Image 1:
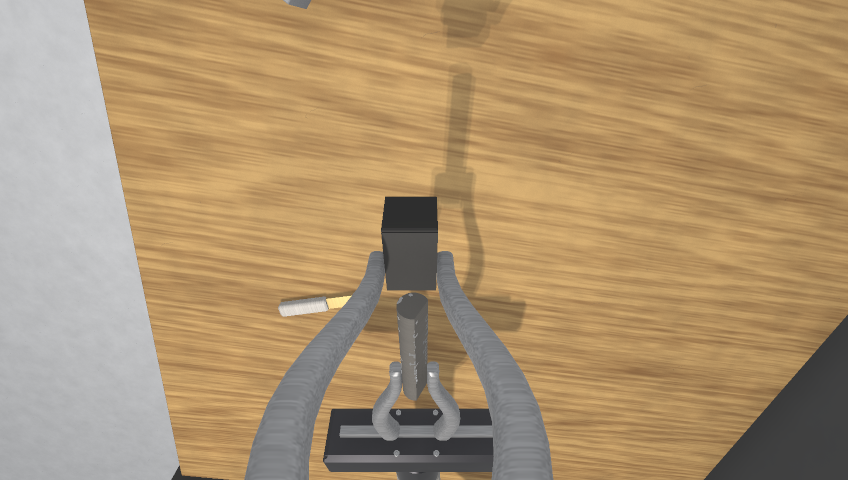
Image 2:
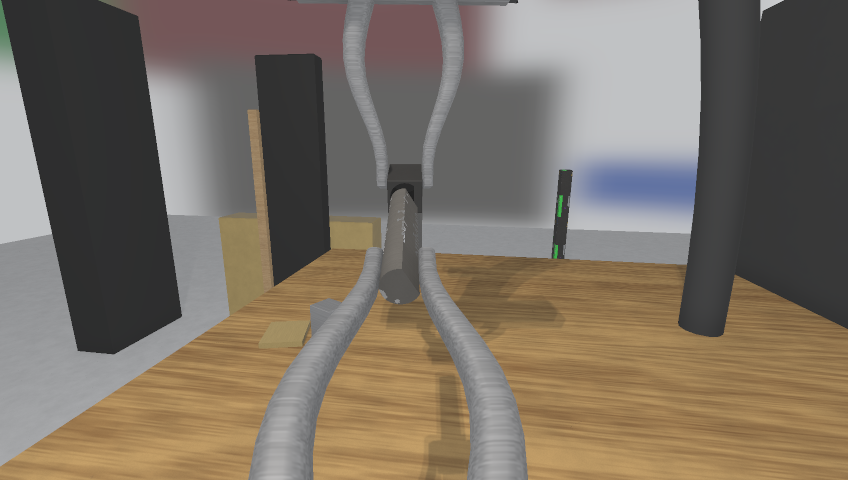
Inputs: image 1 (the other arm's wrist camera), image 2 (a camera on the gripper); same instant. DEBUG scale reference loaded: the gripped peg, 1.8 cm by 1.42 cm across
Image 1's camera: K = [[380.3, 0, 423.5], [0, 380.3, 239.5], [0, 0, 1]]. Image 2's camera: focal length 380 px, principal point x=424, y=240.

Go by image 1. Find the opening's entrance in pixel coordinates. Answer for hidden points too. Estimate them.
x=412, y=272
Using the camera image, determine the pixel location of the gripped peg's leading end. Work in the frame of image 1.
x=413, y=305
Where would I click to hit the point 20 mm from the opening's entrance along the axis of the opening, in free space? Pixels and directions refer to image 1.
x=412, y=297
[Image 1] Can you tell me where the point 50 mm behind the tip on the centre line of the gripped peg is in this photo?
x=414, y=354
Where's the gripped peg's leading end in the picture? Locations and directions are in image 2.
x=404, y=201
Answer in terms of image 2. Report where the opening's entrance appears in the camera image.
x=404, y=197
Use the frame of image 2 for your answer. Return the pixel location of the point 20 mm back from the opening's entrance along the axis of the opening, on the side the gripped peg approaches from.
x=404, y=208
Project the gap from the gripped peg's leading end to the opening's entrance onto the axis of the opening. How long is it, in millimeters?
20.6 mm
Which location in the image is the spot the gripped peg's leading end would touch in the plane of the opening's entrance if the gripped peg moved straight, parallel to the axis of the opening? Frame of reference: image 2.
x=405, y=190
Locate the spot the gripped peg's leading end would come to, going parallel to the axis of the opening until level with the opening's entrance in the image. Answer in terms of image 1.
x=412, y=280
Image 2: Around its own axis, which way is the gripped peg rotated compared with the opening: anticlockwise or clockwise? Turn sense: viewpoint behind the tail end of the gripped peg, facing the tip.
Anticlockwise
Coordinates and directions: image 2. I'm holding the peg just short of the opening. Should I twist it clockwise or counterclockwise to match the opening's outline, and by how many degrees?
Clockwise, 30 degrees.
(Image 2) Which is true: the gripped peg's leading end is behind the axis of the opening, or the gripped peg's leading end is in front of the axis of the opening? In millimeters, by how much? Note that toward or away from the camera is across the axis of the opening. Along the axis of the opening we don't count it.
In front, 5.1 mm
